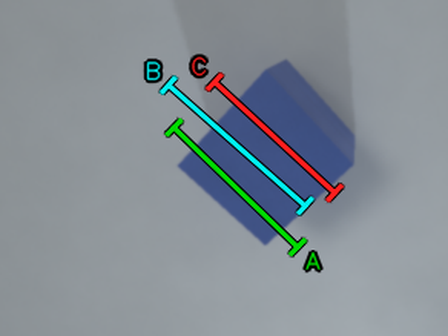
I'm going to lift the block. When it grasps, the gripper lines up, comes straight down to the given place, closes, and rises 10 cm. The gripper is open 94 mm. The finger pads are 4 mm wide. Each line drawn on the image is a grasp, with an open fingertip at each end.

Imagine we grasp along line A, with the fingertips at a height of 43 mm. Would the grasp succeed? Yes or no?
Yes
